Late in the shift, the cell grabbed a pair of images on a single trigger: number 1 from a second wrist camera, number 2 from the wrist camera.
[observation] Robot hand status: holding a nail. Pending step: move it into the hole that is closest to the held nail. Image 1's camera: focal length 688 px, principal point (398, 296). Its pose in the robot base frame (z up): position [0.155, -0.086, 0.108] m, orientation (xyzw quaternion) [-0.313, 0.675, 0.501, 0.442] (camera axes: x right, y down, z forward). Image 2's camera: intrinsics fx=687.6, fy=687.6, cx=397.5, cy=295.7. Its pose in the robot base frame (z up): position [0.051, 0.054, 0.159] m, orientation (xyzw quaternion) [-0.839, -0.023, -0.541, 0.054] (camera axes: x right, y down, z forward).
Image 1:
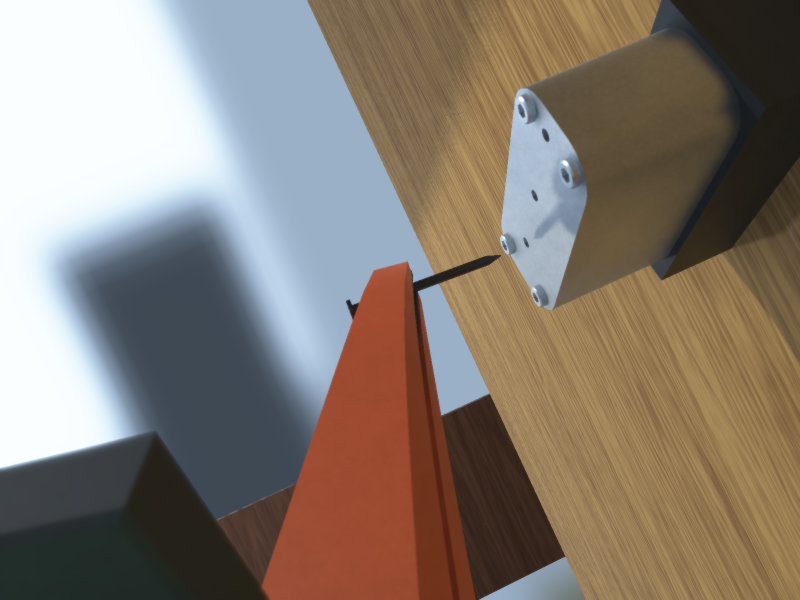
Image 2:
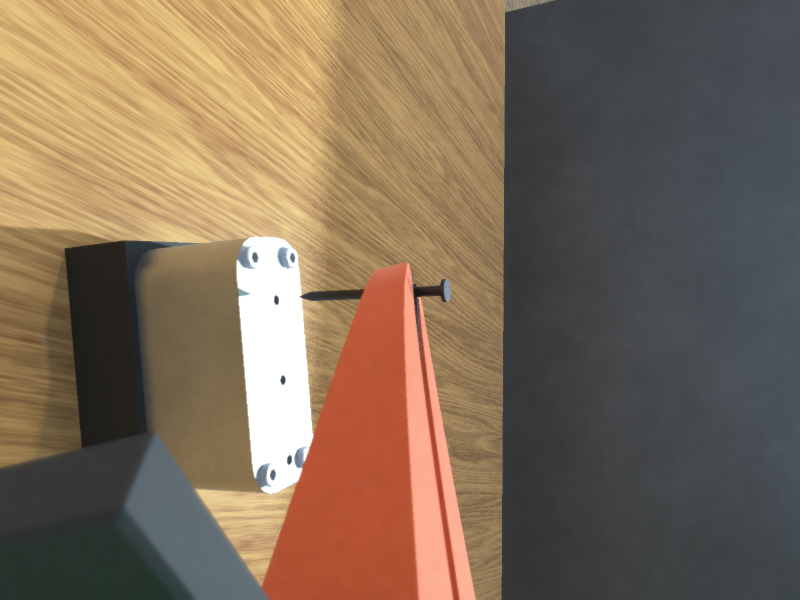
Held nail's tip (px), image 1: (500, 255)
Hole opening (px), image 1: (526, 242)
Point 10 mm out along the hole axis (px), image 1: (490, 258)
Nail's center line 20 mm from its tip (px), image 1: (426, 282)
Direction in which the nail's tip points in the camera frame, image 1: [0.93, -0.34, 0.11]
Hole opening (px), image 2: (276, 300)
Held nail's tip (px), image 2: (299, 296)
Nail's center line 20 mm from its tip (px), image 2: (369, 293)
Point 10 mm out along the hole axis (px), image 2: (308, 297)
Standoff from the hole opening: 7.2 mm
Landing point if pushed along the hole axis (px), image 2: (275, 298)
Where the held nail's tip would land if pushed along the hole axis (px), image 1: (526, 244)
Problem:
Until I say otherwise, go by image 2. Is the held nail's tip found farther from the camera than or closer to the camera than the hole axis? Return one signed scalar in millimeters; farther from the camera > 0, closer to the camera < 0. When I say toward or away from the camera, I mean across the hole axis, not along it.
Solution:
-0.3
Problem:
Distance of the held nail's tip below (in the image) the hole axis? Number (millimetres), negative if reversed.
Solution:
-0.4
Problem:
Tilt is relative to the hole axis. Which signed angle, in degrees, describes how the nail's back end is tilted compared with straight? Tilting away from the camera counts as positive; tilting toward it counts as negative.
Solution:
+3°
